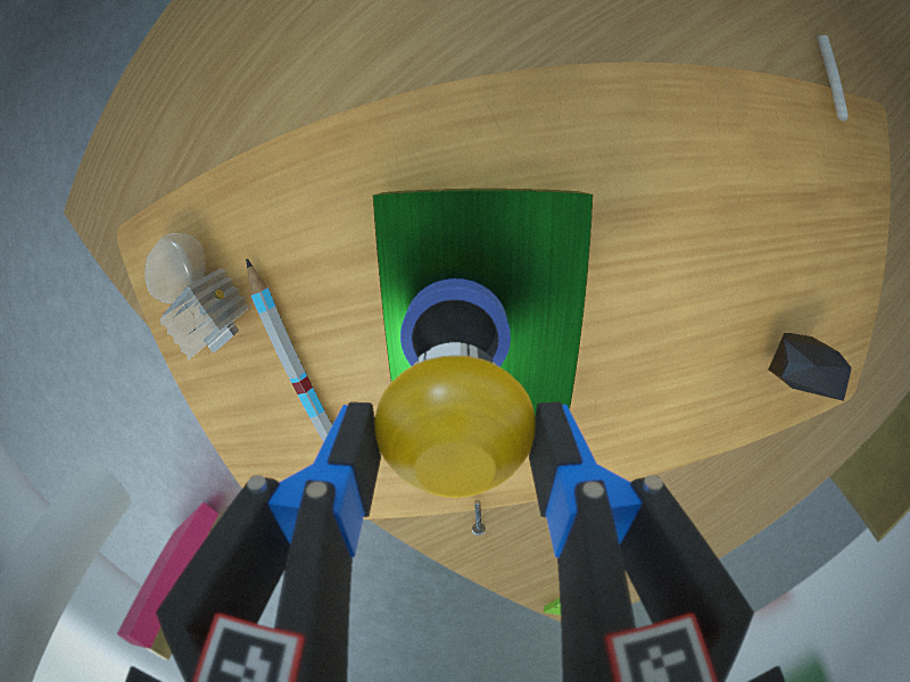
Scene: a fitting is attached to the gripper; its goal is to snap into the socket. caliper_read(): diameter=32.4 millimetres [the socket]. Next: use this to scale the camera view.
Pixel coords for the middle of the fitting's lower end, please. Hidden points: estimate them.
(455, 380)

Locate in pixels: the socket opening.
(455, 340)

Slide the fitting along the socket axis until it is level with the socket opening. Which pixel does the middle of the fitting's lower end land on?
(456, 357)

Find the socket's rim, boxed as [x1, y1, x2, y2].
[413, 301, 496, 376]

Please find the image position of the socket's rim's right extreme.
(496, 343)

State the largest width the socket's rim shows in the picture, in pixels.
84

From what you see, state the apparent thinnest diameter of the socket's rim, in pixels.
75

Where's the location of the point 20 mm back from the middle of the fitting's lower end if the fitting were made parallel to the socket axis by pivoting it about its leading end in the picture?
(453, 414)

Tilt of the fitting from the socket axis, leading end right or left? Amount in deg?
2° left

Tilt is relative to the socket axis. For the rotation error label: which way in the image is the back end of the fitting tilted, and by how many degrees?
Right, 2°

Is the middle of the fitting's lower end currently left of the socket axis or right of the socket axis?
right

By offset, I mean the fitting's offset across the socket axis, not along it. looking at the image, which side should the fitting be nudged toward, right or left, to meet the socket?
left

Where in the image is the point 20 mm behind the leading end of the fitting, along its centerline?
(455, 415)

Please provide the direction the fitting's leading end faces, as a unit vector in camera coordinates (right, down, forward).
[0.00, -0.46, 0.89]

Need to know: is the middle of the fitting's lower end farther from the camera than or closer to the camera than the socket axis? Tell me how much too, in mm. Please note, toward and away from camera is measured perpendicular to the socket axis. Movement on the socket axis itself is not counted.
7.6 mm farther
